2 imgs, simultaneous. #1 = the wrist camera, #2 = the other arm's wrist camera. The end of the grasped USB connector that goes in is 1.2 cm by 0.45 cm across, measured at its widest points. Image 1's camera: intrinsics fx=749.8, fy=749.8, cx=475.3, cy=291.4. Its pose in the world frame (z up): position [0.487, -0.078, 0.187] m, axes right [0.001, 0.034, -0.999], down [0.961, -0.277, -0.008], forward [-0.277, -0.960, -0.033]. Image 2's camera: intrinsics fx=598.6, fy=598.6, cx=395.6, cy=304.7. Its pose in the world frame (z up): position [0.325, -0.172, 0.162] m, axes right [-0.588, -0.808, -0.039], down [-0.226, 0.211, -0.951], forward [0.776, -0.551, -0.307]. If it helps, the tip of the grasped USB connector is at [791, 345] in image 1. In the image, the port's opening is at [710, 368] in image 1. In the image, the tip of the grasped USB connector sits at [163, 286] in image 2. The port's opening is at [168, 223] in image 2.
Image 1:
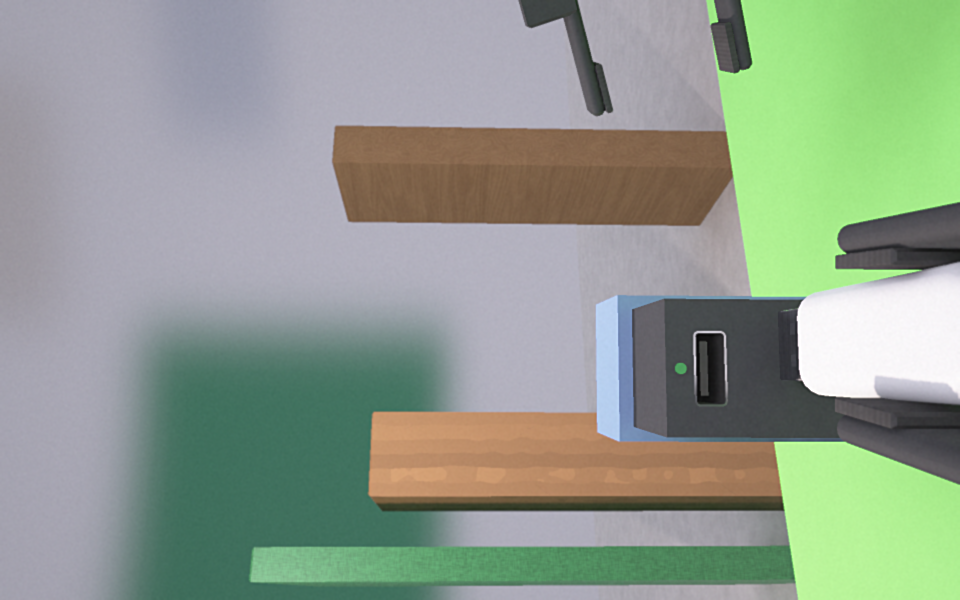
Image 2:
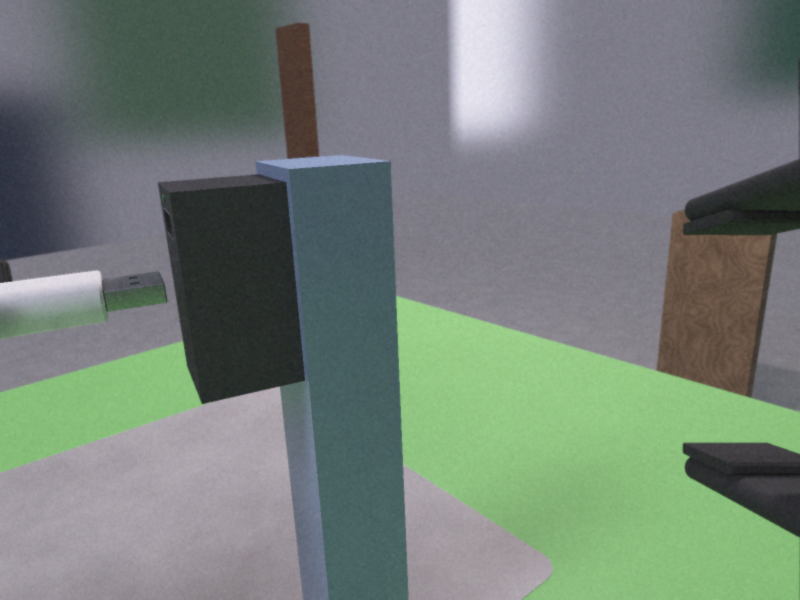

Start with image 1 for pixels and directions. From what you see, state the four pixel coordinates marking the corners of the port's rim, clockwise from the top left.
[695, 332], [723, 333], [725, 404], [696, 404]
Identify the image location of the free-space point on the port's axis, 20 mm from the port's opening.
[755, 368]
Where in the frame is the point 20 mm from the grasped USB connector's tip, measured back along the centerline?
[851, 341]
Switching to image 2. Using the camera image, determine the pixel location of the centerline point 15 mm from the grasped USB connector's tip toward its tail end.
[88, 297]
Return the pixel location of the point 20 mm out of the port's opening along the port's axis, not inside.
[68, 233]
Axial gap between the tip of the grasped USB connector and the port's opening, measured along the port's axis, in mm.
3 mm
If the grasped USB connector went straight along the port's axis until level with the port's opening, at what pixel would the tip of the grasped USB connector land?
[179, 284]
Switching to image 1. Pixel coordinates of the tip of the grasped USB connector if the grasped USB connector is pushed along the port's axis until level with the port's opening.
[782, 346]
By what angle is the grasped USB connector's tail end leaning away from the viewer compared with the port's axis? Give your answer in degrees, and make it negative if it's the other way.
0
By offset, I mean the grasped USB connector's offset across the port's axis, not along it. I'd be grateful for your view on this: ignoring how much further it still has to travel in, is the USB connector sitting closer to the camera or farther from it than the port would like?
farther
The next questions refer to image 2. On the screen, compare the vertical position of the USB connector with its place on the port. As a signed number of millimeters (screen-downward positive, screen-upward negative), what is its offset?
+14 mm
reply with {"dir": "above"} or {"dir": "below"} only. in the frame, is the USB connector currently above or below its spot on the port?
{"dir": "below"}
